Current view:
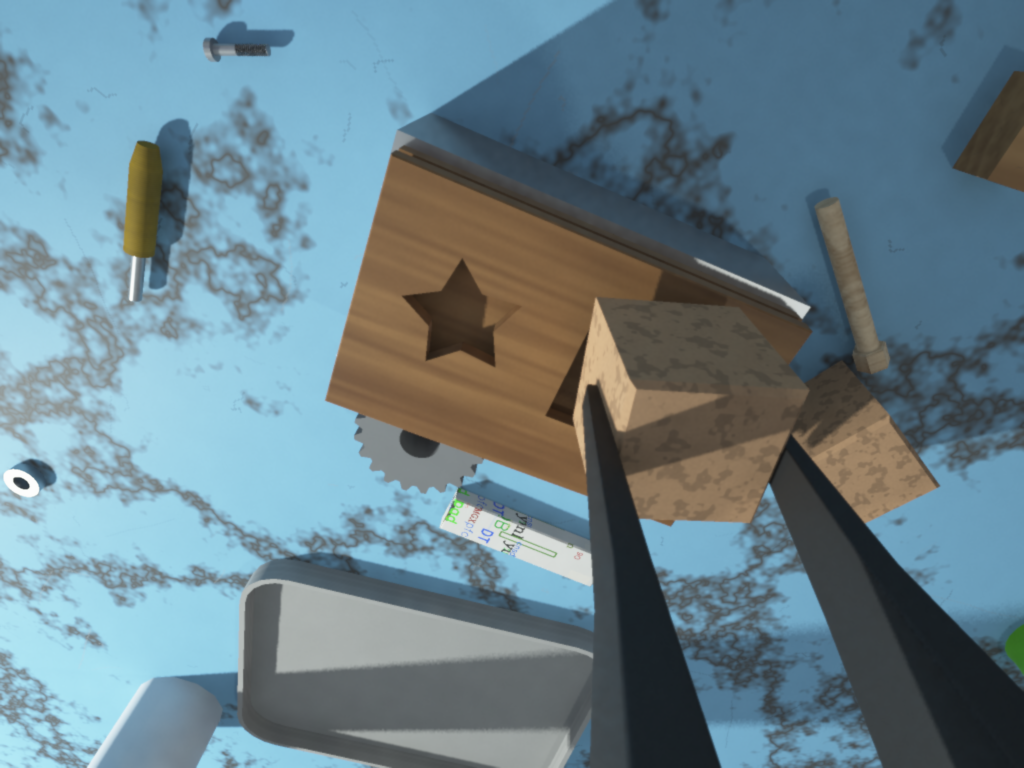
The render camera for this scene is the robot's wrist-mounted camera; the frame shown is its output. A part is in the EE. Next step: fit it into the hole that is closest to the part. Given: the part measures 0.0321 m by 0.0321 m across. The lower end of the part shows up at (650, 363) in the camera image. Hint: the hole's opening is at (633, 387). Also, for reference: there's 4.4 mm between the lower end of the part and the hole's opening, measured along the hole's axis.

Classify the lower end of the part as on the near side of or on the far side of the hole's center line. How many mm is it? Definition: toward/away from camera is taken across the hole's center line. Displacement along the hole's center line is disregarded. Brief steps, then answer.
Leading end at (650, 363), hole at (633, 387)
Gap along the axis ≈ 4.4 mm
Pushed straight in, it lands at (648, 354)
Its miss has a component of 28.3 px to the near side
Scale that way ≈ 3.6 px/mm
Offset = 28.3 / 3.6 = 7.9 mm
=> 7.9 mm to the near side
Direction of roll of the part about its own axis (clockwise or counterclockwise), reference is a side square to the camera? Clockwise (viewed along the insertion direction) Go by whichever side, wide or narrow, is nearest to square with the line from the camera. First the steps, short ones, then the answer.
Across its leading end, its midline runs from (588, 359) to (711, 366)
Square to the camera, that would run from (592, 390) to (710, 334)
So it's rolled about 34° clockwise
=> Clockwise
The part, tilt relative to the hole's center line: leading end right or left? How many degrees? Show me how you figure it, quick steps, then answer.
Leading end at (650, 363)
30 mm back along its center line: (688, 441)
If it were straight, that would be at (669, 434)
The difference has a component of 17.2 px right
At about 5.38 px/mm, that's 17.2 / 5.38 = 3.2 mm
Its rear end leans asin(3.2 / 30) = 6° that way, so its leading end points left
=> 6° left
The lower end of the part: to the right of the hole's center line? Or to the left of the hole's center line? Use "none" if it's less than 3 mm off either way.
Right
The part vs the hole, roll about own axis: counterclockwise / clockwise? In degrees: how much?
16° counterclockwise
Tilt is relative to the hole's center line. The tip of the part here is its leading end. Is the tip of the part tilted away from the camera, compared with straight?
No
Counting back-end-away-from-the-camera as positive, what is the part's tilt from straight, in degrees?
5 degrees
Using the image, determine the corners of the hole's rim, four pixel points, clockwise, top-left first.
(602, 303), (730, 355), (661, 460), (545, 415)
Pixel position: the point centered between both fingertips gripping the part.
(669, 397)
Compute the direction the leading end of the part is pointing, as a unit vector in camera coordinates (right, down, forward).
[-0.05, -0.55, 0.83]
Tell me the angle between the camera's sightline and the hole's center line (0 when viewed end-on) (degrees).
30
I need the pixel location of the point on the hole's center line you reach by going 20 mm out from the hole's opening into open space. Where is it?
(642, 431)
